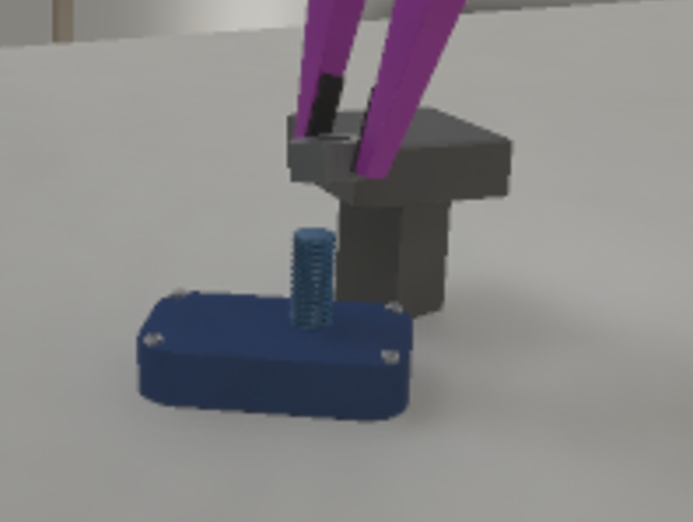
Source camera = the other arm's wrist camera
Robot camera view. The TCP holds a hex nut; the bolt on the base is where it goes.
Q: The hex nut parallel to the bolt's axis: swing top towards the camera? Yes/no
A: Yes

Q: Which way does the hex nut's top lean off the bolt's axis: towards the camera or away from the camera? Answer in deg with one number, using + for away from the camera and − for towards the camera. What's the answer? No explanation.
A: 6

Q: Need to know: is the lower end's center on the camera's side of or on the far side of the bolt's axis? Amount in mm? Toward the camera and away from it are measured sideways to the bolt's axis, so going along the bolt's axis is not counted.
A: Unclear from this view: probably between 10.0 mm to the camera's side and 4.0 mm to the far side. I'd look again from closer, or from another side.

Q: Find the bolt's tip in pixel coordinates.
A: (314, 233)

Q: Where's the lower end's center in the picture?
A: (329, 178)

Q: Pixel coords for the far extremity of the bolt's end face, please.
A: (314, 226)

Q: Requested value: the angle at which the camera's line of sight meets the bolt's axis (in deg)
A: 73

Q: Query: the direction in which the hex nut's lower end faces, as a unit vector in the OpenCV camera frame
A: [0.04, 0.98, 0.20]

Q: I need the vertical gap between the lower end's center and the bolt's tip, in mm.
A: 15.1

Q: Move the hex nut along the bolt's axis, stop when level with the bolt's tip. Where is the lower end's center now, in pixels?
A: (327, 233)

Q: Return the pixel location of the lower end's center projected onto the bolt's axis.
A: (316, 177)

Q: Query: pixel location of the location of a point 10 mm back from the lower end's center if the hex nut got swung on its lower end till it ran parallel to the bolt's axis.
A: (330, 140)

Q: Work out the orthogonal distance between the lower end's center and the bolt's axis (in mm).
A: 3.4
